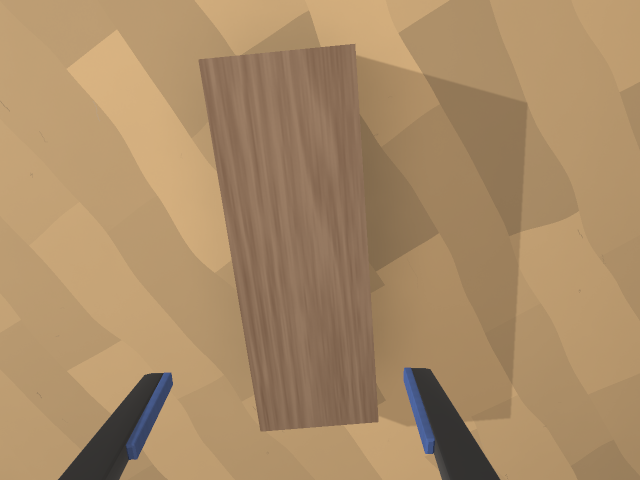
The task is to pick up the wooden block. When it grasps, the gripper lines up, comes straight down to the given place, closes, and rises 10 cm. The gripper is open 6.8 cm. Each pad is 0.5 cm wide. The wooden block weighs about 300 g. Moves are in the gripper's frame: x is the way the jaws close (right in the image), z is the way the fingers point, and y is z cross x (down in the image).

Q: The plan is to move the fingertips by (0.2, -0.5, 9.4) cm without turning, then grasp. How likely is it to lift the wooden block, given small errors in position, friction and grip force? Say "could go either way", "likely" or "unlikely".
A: likely

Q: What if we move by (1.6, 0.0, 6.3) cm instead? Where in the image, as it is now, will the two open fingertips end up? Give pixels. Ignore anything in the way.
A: (255, 287) and (414, 284)

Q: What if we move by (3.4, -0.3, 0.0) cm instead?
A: (288, 366) and (521, 361)

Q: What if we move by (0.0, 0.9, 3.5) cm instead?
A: (204, 341) and (385, 338)

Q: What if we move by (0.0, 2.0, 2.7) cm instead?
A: (200, 378) and (386, 374)

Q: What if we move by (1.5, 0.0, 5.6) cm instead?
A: (251, 294) and (416, 291)
